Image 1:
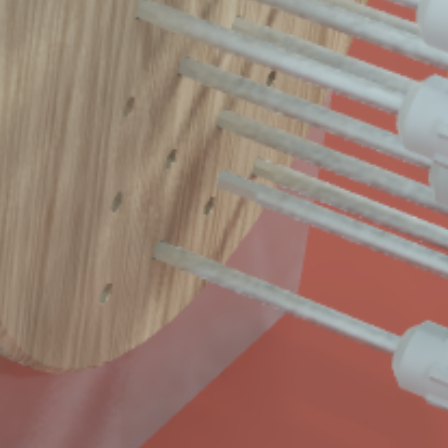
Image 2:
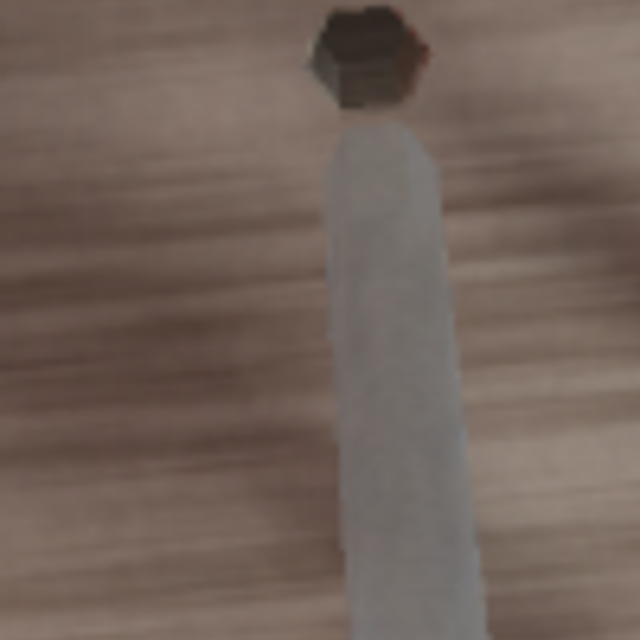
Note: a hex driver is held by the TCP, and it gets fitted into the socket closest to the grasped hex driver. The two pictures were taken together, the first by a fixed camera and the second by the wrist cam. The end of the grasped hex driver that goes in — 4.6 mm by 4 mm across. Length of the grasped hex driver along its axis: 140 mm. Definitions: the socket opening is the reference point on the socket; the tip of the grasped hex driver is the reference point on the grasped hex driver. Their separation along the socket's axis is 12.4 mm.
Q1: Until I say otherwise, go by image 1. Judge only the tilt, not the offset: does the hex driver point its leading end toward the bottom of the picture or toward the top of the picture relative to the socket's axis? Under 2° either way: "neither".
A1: neither
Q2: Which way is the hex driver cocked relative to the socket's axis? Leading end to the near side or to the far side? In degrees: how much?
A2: 0°
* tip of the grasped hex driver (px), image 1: (220, 178)
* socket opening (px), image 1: (171, 159)
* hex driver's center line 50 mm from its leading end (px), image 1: (427, 259)
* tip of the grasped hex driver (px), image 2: (378, 169)
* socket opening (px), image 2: (366, 60)
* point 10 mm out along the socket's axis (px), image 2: (373, 147)
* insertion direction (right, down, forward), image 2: [-0.06, -0.53, 0.85]
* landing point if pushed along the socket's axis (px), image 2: (369, 60)
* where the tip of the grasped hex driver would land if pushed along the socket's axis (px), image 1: (171, 158)
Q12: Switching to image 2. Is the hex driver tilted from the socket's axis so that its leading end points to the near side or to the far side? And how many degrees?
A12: 0°
